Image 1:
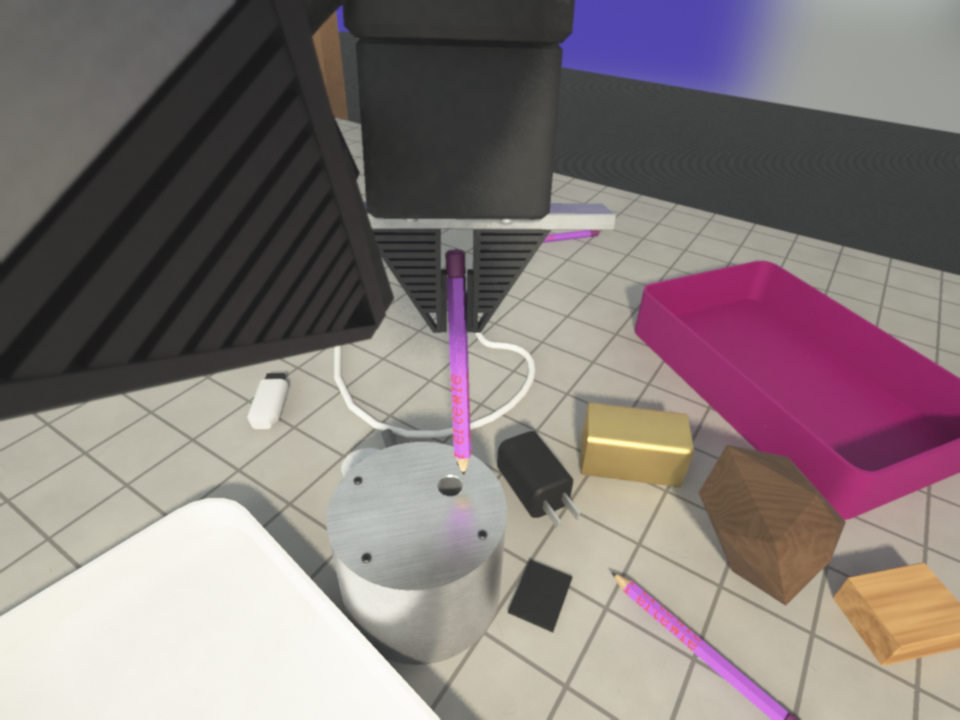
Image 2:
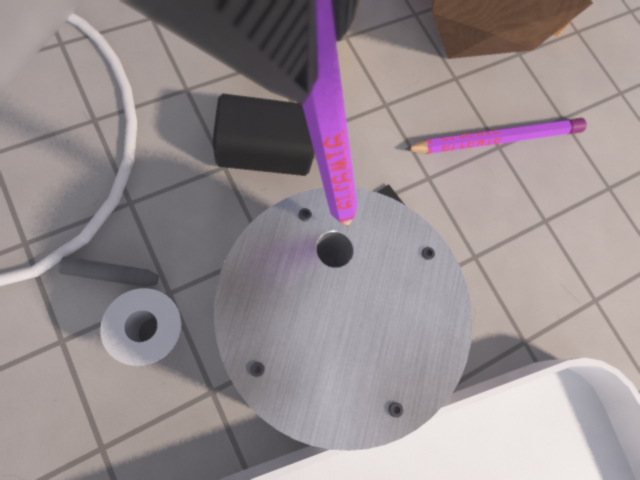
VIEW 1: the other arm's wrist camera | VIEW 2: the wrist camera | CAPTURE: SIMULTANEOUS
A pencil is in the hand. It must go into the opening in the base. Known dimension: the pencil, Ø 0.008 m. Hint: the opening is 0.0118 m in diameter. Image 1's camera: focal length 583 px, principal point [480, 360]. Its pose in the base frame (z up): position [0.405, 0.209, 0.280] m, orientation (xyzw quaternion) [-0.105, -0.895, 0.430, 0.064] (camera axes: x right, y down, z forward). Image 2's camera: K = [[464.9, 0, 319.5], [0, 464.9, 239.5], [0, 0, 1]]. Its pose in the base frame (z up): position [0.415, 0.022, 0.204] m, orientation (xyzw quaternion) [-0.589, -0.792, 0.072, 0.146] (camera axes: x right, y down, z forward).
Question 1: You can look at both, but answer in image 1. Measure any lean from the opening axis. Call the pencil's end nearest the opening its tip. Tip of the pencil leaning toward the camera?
Yes
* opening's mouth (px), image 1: [450, 485]
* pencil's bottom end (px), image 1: [463, 474]
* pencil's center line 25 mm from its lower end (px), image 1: [461, 426]
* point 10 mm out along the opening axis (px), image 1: [450, 471]
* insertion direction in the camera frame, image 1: [-0.02, 0.78, 0.62]
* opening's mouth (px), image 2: [335, 249]
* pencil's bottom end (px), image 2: [346, 225]
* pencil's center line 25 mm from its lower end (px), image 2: [339, 185]
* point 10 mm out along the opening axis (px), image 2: [341, 240]
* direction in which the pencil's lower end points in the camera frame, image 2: [0.13, 0.38, 0.91]
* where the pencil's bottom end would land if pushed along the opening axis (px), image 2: [342, 232]
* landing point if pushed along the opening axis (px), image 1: [463, 484]
